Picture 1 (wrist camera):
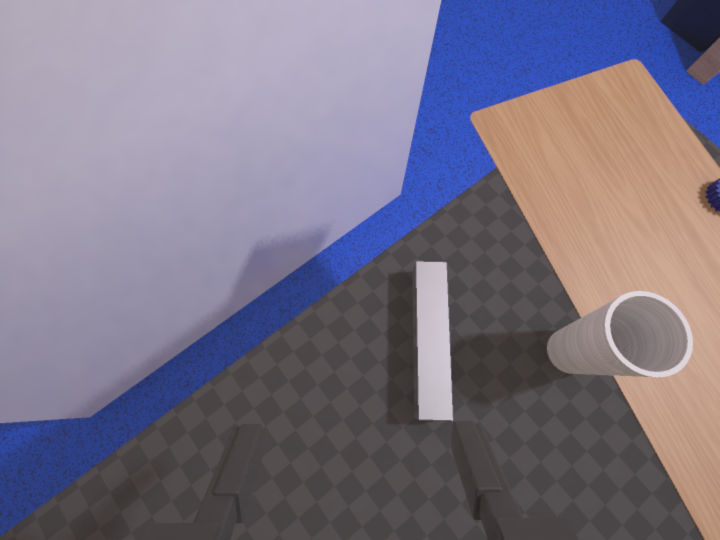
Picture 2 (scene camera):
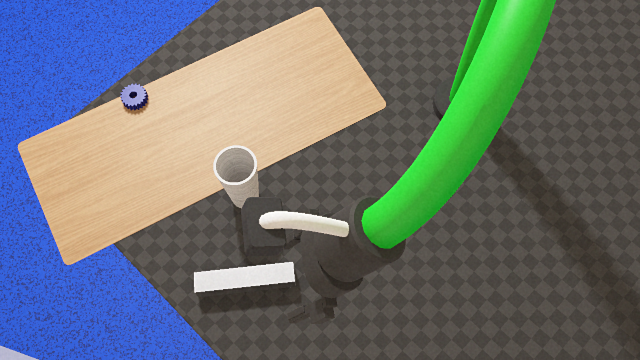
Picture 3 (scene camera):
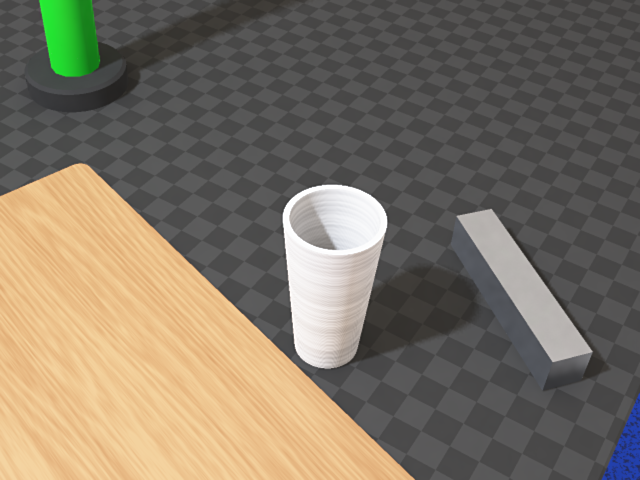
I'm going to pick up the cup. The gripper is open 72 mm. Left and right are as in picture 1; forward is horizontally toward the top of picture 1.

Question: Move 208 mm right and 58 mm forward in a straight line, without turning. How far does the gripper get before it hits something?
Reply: All the way
